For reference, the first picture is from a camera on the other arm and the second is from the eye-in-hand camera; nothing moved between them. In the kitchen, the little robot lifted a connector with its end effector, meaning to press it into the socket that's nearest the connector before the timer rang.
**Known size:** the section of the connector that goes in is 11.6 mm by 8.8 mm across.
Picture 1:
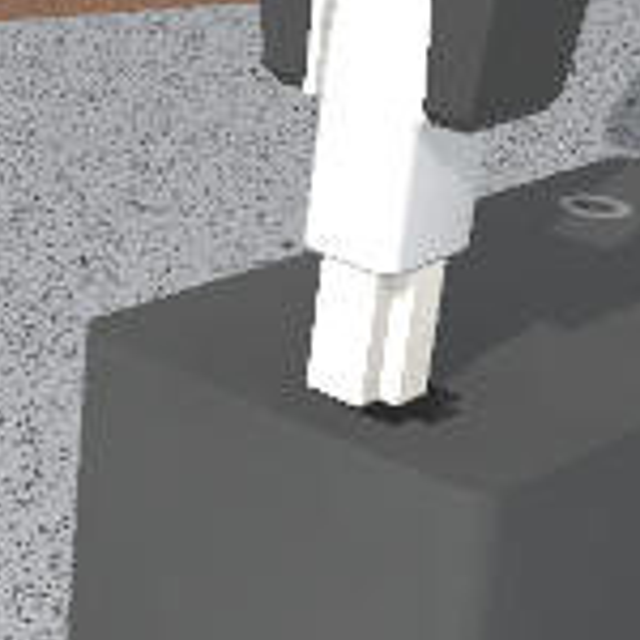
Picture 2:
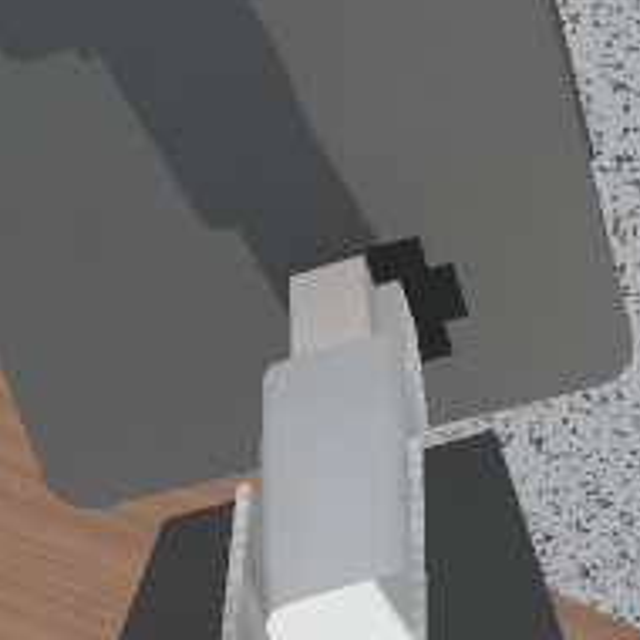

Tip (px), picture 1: (366, 382)
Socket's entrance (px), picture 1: (402, 400)
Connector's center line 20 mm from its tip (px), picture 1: (392, 201)
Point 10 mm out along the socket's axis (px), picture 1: (412, 308)
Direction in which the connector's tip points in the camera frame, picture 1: [-0.06, 0.93, 0.37]
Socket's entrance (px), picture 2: (397, 305)
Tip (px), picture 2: (346, 320)
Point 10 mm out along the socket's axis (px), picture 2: (398, 369)
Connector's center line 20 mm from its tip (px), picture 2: (355, 459)
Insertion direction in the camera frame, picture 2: [-0.01, -0.29, 0.96]
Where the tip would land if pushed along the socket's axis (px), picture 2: (346, 318)
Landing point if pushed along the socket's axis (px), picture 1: (366, 386)

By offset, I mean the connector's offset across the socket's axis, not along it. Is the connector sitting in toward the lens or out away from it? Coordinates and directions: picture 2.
out

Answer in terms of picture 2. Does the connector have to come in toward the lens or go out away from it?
in

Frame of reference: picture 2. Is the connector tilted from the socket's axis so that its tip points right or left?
Left

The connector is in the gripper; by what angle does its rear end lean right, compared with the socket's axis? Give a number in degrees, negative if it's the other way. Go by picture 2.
3

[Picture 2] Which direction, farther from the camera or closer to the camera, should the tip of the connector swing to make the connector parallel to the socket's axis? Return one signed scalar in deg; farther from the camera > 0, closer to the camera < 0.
0

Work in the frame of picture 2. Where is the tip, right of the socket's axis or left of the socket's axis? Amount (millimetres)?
4.4 mm left

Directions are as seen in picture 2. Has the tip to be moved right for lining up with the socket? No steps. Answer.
Yes
